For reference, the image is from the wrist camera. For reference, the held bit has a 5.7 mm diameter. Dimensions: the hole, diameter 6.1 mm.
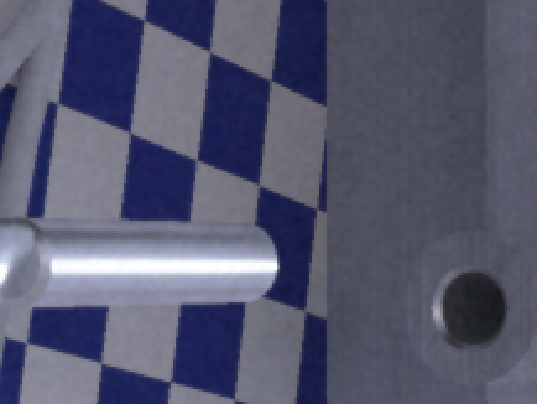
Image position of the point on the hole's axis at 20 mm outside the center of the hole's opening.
(340, 312)
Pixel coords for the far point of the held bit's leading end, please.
(222, 263)
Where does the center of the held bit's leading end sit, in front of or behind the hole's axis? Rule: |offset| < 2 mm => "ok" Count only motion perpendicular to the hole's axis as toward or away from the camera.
ok
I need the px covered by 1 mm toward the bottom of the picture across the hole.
12.1
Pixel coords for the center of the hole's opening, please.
(469, 308)
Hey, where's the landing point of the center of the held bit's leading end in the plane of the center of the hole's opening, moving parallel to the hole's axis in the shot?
(464, 262)
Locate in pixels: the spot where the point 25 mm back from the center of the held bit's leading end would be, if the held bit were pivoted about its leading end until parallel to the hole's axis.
(24, 262)
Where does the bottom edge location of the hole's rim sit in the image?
(470, 344)
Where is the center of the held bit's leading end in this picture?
(248, 262)
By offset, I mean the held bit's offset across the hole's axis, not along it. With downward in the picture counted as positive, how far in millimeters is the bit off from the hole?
-3.8 mm
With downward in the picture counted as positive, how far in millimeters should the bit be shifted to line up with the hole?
+3.8 mm
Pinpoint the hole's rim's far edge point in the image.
(438, 308)
